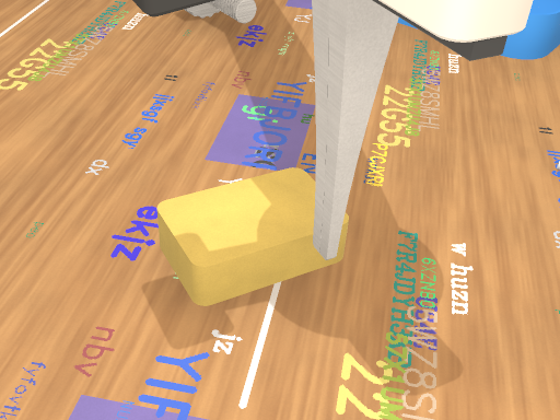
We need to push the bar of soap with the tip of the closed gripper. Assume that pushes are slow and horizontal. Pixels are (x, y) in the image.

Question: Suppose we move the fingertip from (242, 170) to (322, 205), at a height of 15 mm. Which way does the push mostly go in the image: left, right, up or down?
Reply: right

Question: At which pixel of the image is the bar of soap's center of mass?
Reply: (252, 231)

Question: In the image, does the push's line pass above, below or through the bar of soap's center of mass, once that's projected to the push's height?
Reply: Above it

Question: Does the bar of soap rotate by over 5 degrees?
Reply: Yes.
